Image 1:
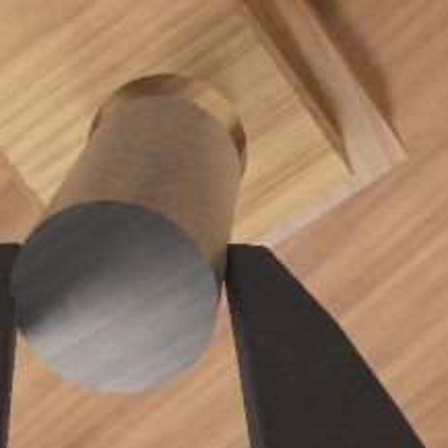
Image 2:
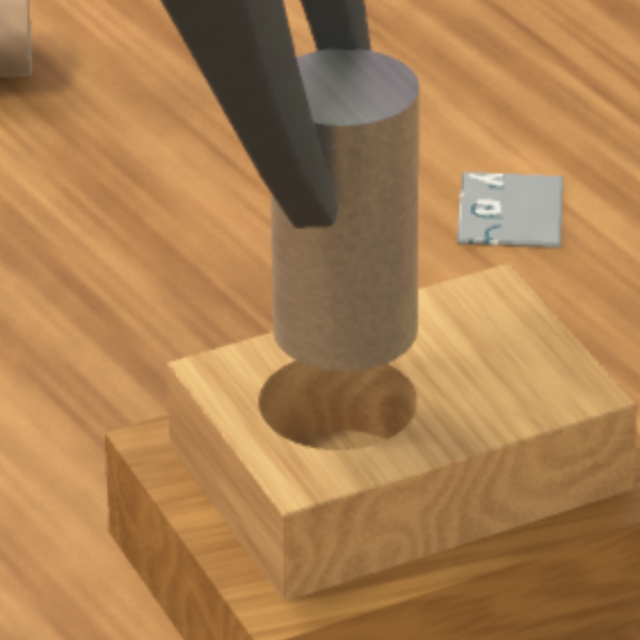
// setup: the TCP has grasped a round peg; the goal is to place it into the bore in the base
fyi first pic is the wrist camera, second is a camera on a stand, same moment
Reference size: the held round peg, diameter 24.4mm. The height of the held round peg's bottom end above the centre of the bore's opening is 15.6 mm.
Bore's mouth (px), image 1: (166, 152)
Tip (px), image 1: (161, 172)
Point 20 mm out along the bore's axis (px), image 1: (157, 189)
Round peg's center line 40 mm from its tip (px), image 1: (122, 274)
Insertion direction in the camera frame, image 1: [0.13, -0.32, 0.94]
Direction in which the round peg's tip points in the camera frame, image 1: [0.18, -0.33, 0.93]
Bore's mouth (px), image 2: (338, 400)
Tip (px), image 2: (345, 329)
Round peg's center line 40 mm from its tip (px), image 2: (344, 126)
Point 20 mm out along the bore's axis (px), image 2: (337, 306)
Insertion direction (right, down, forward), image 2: [-0.02, 0.84, 0.55]
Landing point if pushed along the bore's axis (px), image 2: (345, 403)
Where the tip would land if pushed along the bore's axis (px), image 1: (169, 144)
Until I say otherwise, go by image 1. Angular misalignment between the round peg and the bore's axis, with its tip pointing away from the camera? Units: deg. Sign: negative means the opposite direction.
-1
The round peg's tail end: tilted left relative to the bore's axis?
Yes
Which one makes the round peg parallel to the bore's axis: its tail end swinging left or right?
Right
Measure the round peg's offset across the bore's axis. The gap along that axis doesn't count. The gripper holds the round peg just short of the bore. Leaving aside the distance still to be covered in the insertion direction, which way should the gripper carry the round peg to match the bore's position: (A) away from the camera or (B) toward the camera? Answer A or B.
A
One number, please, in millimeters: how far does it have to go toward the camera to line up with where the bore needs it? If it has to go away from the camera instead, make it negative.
-1.4 mm
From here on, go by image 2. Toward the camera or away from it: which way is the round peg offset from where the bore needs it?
Toward
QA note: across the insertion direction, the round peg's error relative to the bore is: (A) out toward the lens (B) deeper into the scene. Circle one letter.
A
